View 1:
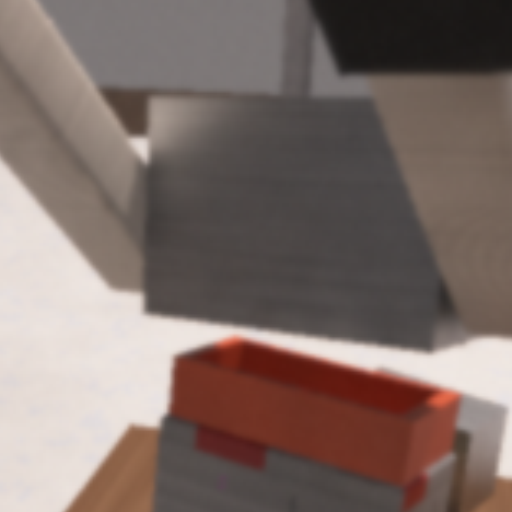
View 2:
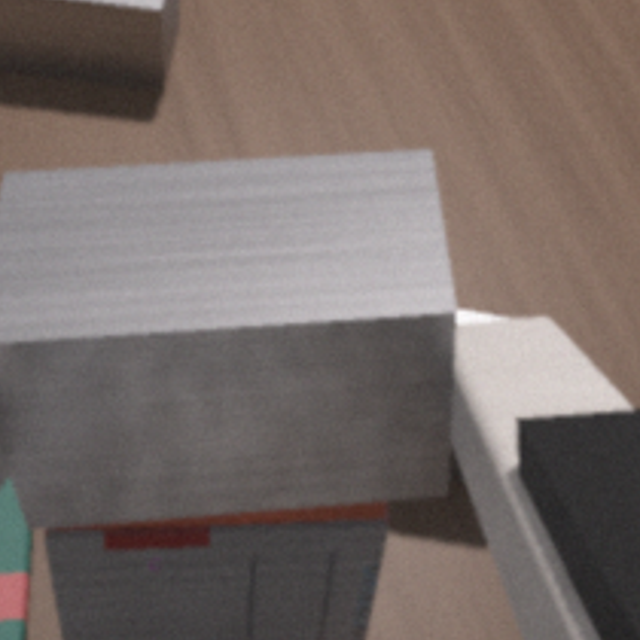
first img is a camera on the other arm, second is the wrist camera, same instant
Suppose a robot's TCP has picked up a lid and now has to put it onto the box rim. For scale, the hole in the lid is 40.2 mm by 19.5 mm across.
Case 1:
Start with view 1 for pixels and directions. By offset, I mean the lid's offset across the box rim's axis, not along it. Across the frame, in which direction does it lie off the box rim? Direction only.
left

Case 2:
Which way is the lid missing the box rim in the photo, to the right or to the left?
It's missing it to the left.

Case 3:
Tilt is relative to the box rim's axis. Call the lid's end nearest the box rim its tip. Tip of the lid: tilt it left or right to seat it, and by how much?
Left by 4°

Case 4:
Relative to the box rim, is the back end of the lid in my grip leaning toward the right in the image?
No

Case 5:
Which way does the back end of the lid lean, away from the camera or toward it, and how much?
Away from the camera, 6 degrees.

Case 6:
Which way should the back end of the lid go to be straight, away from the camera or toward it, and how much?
Toward the camera, 6 degrees.

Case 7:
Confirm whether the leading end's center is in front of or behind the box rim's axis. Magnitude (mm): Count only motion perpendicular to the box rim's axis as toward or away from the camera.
in front, 7.5 mm

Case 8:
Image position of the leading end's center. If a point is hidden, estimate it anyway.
(314, 325)

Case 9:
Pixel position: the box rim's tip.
(315, 373)

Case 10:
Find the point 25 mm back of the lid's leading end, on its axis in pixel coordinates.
(328, 136)

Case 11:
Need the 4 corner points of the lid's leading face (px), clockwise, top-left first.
(141, 315), (224, 303), (492, 336), (432, 355)

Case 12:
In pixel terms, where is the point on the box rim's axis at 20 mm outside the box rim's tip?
(334, 237)

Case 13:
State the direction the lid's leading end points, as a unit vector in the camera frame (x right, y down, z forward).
[-0.04, 0.96, 0.26]

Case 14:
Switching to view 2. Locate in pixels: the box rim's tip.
(222, 414)

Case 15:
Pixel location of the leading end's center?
(243, 425)

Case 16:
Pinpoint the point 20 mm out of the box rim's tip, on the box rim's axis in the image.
(225, 310)

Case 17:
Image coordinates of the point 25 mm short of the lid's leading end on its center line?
(222, 268)

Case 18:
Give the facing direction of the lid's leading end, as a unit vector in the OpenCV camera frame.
[-0.02, 0.76, 0.64]

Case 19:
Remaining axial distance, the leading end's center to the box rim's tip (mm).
9.0 mm

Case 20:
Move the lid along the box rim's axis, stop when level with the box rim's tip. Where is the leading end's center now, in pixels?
(241, 468)

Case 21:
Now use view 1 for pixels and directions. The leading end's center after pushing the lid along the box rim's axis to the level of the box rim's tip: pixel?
(305, 387)
